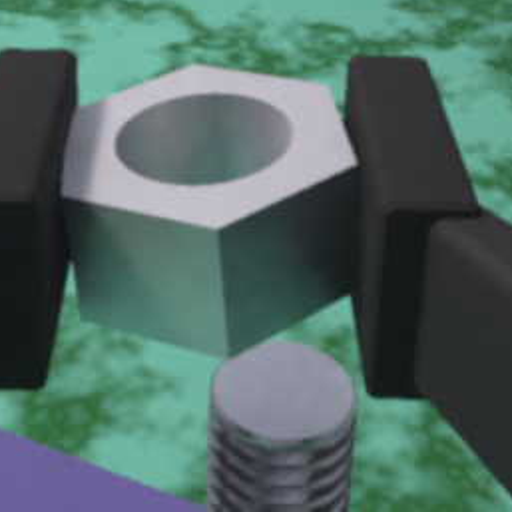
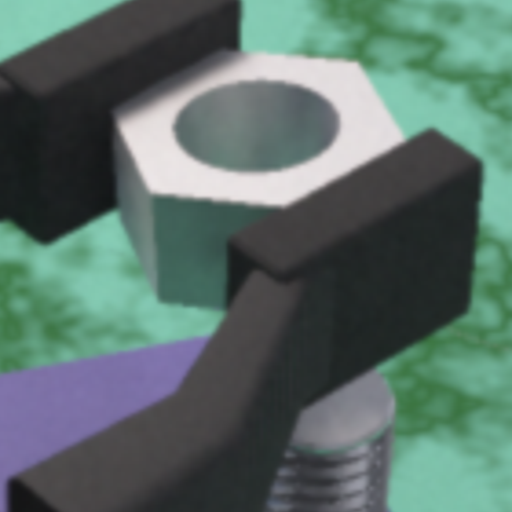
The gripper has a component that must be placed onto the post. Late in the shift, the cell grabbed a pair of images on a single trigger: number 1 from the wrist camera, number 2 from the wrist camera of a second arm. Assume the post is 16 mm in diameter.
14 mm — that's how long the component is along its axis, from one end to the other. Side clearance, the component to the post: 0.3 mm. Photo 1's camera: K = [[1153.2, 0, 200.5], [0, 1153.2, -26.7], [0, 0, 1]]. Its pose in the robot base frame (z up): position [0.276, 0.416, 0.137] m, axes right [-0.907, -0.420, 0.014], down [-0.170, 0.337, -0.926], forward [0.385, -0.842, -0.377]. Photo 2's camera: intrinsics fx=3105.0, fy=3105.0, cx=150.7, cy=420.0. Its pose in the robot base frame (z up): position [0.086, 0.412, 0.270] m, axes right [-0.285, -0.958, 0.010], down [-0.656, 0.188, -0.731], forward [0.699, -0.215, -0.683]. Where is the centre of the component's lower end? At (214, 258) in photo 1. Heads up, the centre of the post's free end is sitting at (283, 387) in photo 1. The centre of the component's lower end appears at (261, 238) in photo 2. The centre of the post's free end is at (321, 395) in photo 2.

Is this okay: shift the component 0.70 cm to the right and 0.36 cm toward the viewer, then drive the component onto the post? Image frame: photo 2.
Not yet. Swing the component's tail end 4° to the right and 4° toward the viewer, pivoting on its lower end. Then make that move, and slide it straight on.
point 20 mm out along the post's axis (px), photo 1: (291, 226)
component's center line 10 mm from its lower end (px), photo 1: (206, 169)
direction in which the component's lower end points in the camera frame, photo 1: [0.08, 0.92, 0.38]
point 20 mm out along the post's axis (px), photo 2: (330, 247)
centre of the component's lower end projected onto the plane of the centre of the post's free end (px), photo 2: (255, 369)
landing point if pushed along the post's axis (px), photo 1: (211, 402)
